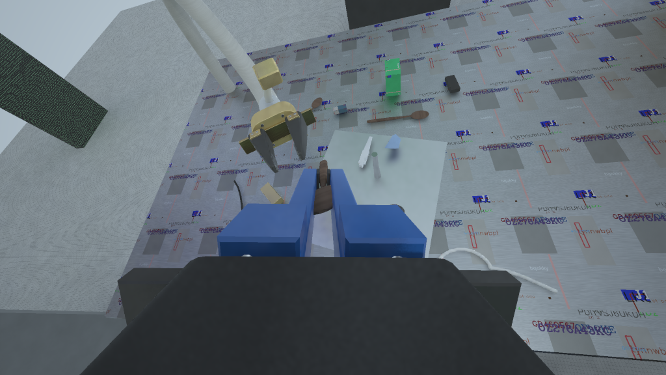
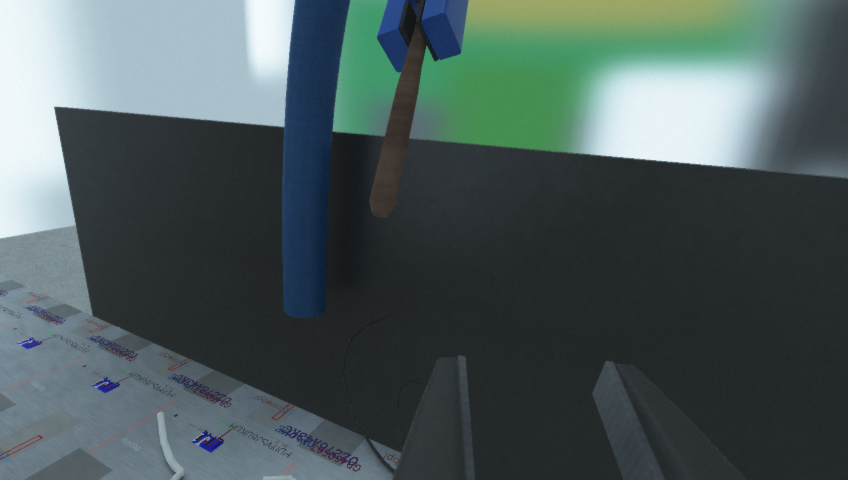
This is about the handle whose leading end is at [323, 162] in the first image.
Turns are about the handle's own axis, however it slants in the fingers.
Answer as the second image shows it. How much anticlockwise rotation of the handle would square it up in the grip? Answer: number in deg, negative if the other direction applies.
22
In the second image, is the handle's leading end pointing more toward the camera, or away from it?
toward
